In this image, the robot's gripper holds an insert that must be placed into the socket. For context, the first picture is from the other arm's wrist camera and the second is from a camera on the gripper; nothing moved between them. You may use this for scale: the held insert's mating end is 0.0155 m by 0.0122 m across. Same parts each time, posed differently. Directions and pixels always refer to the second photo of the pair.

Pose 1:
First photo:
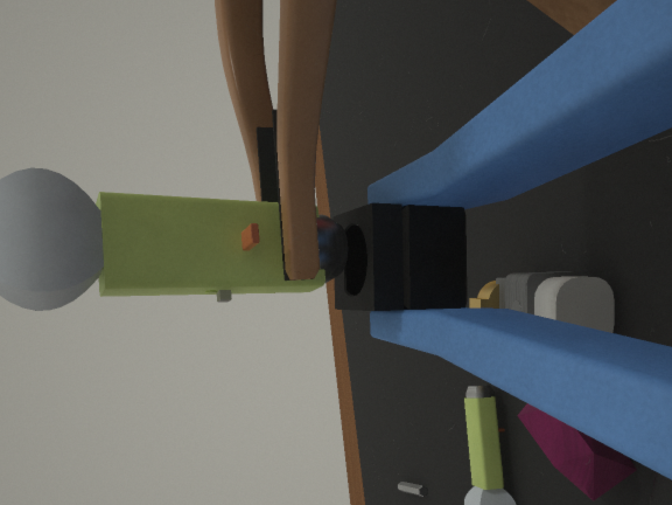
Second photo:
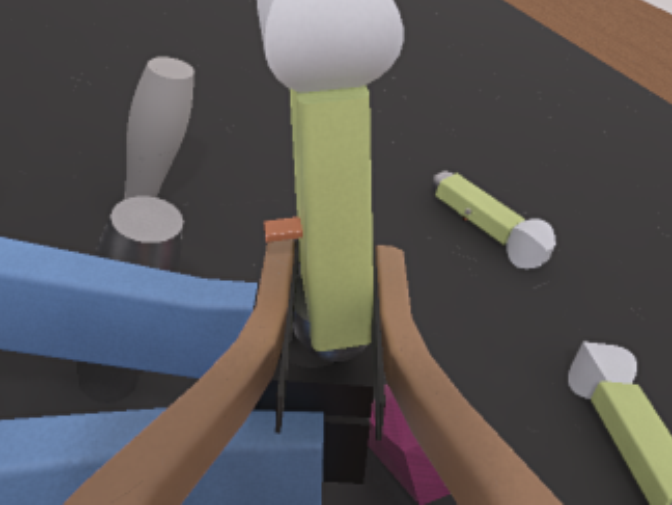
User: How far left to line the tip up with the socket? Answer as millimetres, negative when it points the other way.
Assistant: +4.6
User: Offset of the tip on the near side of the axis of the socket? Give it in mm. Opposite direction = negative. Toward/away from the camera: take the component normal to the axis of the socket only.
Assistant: +2.6
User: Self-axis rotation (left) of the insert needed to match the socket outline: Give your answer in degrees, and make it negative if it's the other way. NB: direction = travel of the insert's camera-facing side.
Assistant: +10
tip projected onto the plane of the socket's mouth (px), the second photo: (336, 343)

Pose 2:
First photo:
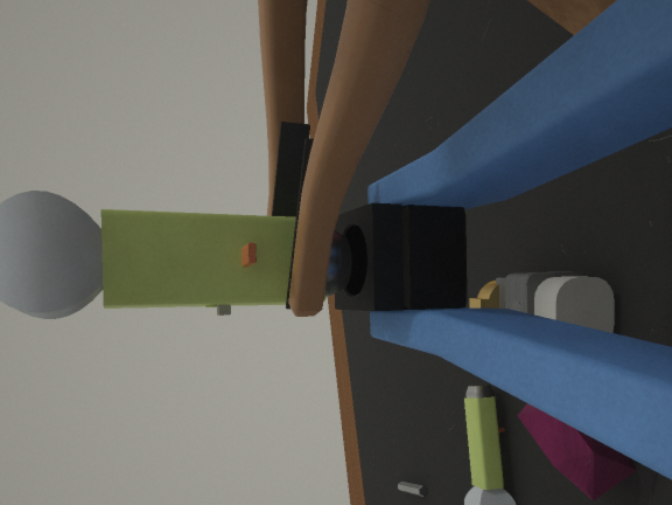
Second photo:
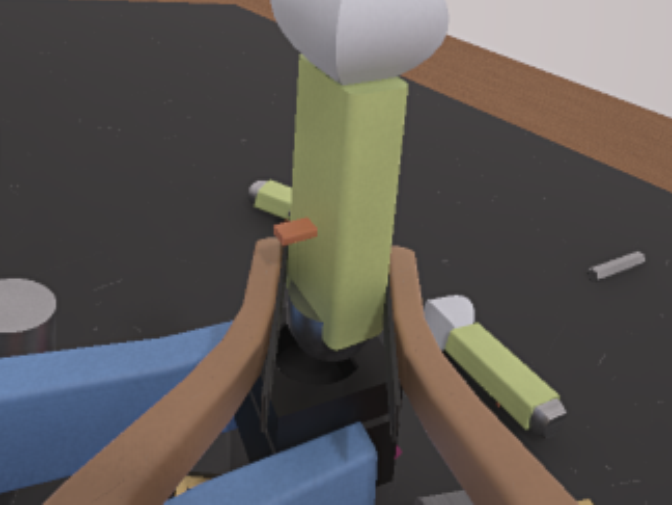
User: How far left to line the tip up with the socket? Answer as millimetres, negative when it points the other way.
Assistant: +2.2
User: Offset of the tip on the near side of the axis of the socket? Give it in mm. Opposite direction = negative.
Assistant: -1.4
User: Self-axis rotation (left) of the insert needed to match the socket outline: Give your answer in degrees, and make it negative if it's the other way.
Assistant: +5
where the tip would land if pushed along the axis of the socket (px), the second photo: (329, 341)

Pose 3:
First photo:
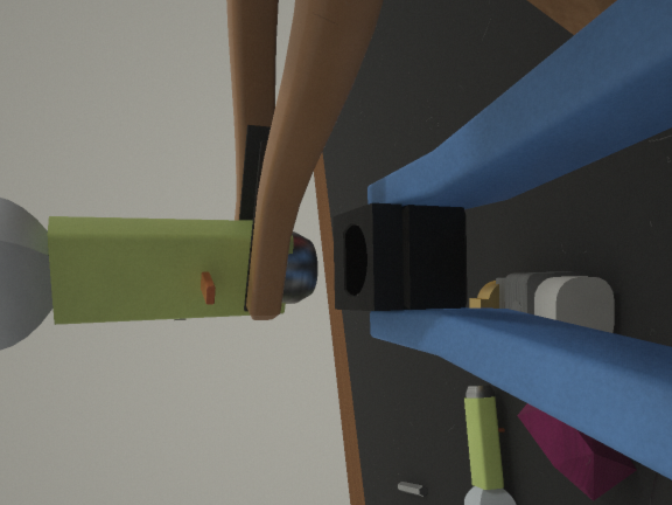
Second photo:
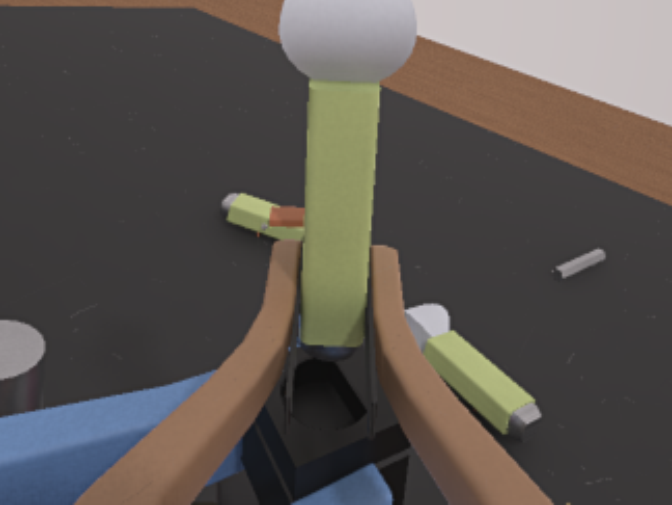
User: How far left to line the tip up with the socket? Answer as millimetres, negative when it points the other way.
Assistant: 0.0
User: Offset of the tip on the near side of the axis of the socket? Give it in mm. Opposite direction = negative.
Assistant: -1.8
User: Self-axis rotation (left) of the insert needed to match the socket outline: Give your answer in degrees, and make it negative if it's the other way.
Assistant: -29
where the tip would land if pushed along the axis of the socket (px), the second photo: (327, 381)

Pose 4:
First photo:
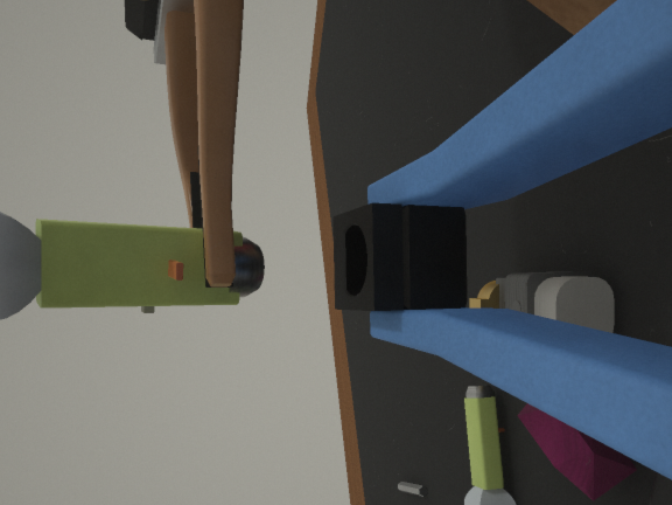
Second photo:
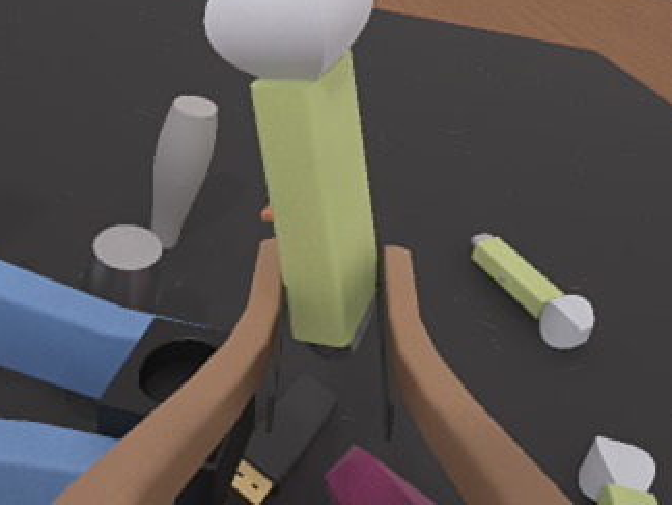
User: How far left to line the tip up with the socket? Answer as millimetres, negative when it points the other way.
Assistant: +28.8
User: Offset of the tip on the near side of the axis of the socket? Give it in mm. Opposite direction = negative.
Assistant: +8.7
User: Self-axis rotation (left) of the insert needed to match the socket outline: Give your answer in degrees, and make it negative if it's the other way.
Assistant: -10
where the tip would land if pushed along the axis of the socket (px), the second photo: (337, 403)

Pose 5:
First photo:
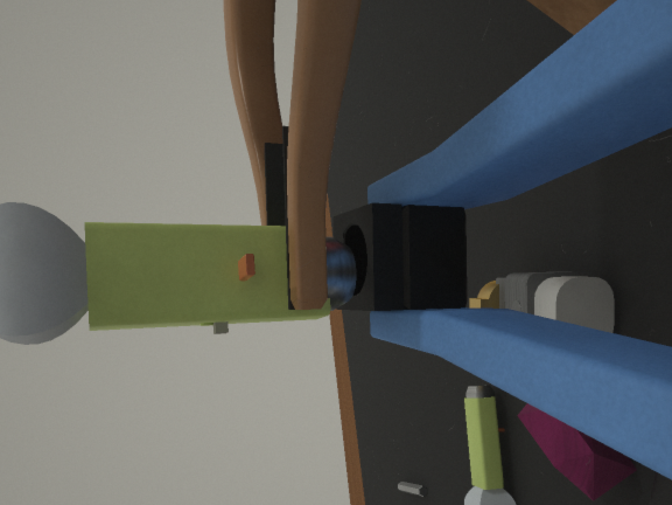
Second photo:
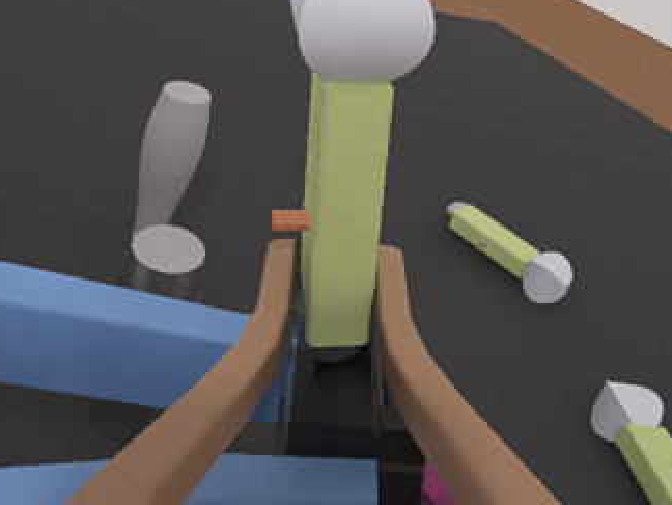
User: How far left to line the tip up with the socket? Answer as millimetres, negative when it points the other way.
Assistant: -5.7
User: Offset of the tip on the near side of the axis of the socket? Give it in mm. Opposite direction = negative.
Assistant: -2.7
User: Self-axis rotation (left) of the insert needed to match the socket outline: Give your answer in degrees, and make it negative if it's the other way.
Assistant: +8
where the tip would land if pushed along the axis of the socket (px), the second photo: (328, 353)
